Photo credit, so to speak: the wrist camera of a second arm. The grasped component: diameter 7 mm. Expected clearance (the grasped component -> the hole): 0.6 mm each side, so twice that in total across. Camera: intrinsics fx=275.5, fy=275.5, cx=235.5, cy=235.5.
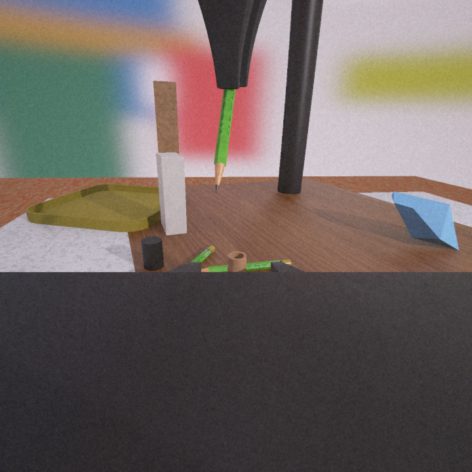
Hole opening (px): (237, 255)

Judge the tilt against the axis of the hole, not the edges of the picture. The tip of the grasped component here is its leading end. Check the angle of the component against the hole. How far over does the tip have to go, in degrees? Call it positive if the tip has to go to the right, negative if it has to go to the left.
+6°

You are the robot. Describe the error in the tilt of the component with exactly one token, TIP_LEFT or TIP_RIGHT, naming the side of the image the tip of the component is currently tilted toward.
TIP_LEFT
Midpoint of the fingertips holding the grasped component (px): (233, 87)

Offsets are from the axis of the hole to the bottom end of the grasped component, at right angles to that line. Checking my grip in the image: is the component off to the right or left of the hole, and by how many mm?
Left, 12.9 mm
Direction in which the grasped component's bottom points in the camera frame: [-0.11, 0.98, -0.17]
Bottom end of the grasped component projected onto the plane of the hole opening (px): (216, 253)
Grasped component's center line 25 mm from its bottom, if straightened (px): (216, 145)
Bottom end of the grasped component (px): (216, 192)
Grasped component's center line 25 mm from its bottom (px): (221, 150)

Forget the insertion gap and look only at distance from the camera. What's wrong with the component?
Too far from the camera.

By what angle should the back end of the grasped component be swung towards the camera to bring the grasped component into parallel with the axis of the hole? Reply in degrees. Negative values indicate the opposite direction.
32

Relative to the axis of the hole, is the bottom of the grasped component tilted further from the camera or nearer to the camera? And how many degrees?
32° nearer
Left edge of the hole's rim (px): (230, 255)
